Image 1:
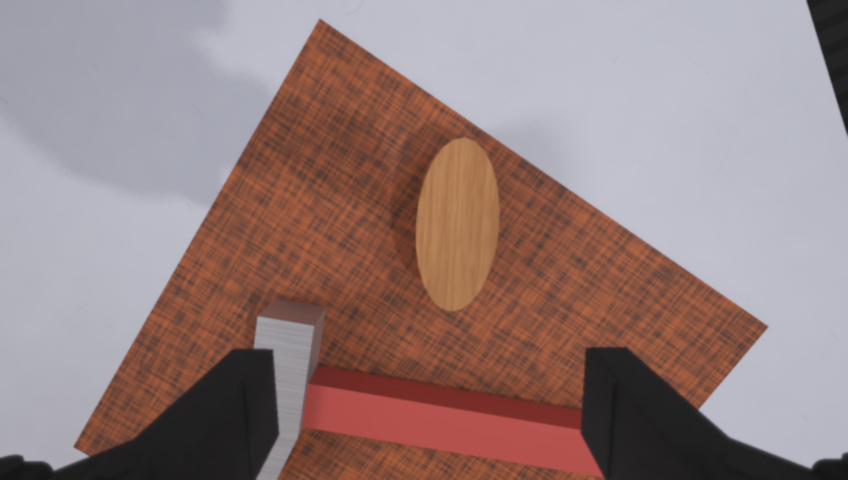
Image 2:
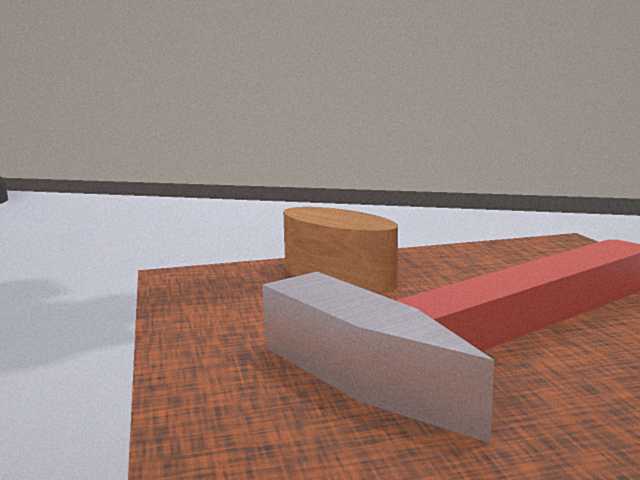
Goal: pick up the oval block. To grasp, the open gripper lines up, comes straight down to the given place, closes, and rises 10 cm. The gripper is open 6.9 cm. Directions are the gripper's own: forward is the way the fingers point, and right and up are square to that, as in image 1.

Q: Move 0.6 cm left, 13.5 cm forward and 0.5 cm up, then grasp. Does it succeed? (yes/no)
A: no

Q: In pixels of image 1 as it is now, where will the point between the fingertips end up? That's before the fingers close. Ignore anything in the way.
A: [415, 246]

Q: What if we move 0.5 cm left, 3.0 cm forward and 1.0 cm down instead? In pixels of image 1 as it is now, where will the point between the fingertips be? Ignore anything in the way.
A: [410, 372]

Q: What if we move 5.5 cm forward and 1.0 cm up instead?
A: [428, 281]

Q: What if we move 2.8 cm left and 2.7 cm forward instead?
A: [330, 344]

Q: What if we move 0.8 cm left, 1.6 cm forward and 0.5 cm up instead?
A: [399, 343]

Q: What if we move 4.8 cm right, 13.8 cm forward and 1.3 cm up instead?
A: [522, 230]

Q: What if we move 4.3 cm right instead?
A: [622, 389]

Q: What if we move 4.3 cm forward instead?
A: [428, 323]

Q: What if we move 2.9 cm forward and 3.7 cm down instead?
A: [429, 456]
